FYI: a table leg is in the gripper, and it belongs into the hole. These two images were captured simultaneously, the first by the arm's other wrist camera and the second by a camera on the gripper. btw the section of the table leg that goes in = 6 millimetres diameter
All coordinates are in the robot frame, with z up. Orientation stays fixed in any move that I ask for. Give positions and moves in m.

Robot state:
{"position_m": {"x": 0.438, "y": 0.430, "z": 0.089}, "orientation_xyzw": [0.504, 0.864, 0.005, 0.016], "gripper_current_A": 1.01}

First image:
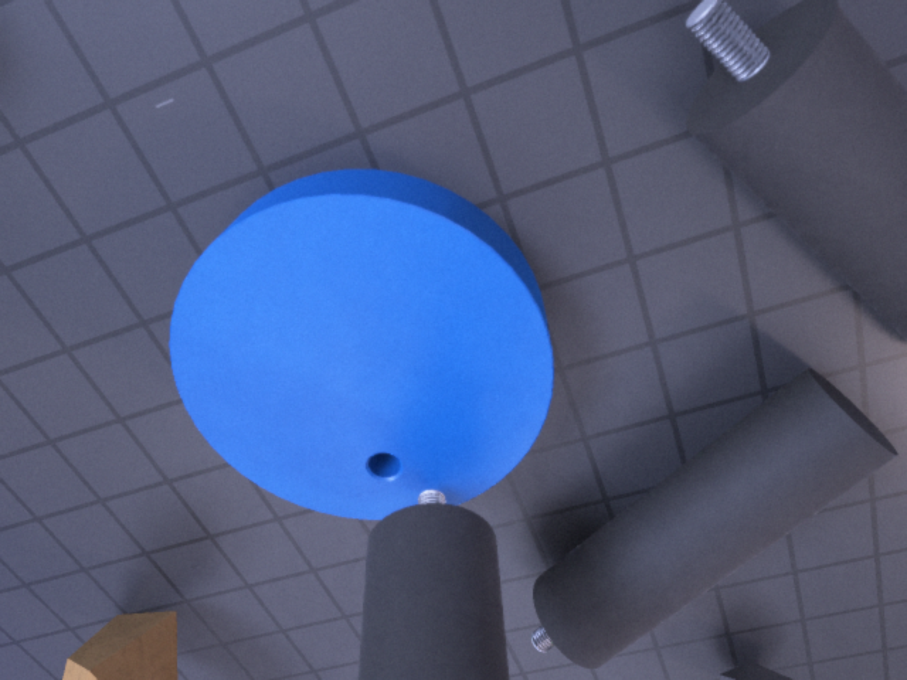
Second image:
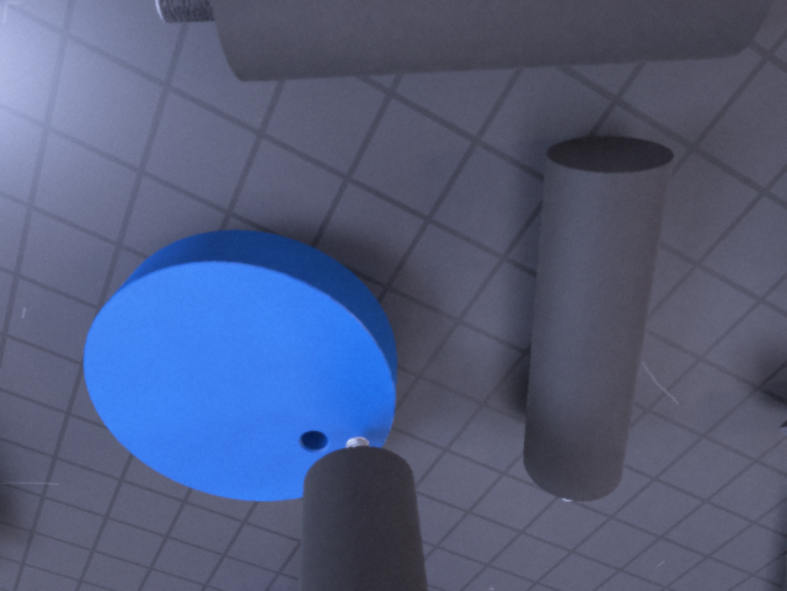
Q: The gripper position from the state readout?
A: {"x": 0.438, "y": 0.430, "z": 0.089}
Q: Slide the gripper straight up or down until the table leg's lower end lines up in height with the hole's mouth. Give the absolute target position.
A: {"x": 0.438, "y": 0.430, "z": 0.086}
